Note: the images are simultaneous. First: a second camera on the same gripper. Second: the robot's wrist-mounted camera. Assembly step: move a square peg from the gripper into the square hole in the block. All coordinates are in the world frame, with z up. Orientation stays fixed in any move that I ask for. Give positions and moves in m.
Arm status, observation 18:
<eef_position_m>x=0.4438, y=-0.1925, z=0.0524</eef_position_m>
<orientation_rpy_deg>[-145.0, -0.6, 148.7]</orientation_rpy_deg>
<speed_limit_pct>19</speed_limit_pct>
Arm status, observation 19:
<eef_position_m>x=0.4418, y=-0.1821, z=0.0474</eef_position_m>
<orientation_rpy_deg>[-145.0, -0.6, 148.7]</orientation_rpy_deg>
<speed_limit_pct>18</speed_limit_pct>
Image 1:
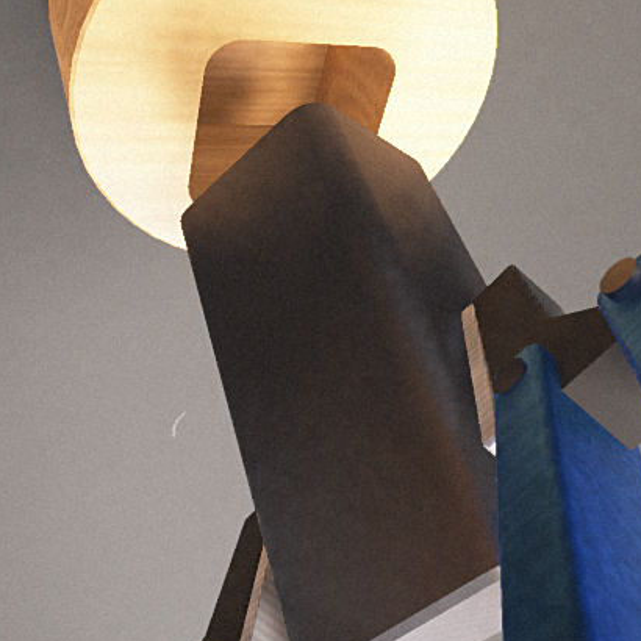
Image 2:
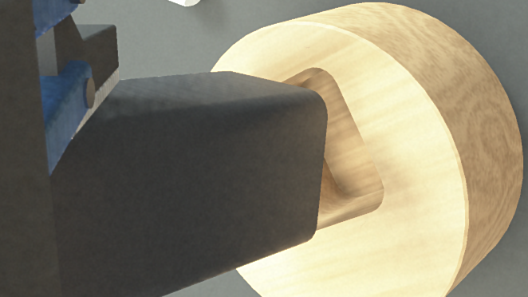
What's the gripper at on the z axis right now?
0.0474
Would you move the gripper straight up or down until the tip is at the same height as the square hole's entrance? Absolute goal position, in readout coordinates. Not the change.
x=0.4418, y=-0.1821, z=0.0336
